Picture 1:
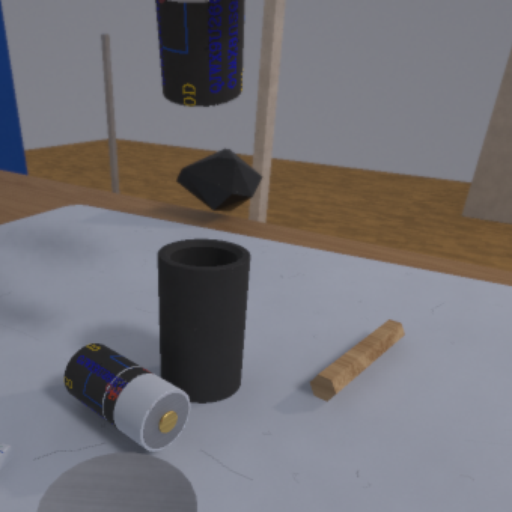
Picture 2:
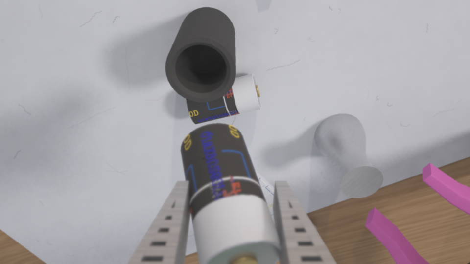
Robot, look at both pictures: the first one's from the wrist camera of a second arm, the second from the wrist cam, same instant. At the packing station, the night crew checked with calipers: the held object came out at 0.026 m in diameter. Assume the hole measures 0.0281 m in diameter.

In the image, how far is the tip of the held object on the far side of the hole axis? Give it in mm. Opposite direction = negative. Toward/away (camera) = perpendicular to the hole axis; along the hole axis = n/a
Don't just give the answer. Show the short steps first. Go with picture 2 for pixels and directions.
Picture 2: tip at (212, 145), hole at (200, 71)
Picture 1: tip at (202, 92), hole at (204, 252)
Let g be the gap along the axis, d the offset away from picture 2's camera, and s the offset to the right in picture 2
s ≈ 10.0 mm
In picture 2 it looks 28.3 mm out along the axis: 0.4 g + 0.91 d - 0.06 s = 28.3
In picture 1 it looks 51.4 mm out along the axis: 0.95 g - 0.12 d - 0.3 s = 51.4
Solving: g = 58.1 mm, d = 6.2 mm
Answer: 6.2
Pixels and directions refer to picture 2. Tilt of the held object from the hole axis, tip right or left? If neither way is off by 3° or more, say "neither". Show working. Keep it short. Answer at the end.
Tip at (212, 145)
30 mm back along its center line: (228, 207)
If it were straight, that would be at (208, 198)
The difference has a component of 22.3 px right
At about 2.95 px/mm, that's 22.3 / 2.95 = 7.6 mm
Its back end leans asin(7.6 / 30) = 15° that way, so its tip points left
Answer: left
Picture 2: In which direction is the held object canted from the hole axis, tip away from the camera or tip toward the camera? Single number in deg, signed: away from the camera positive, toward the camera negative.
-9
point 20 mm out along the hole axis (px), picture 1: (205, 202)
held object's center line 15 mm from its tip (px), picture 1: (201, 39)
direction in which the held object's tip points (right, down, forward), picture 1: [0.04, 0.66, 0.75]
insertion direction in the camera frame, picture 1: [-0.02, 0.85, 0.52]
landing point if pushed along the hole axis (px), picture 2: (217, 84)
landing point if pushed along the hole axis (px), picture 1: (199, 262)
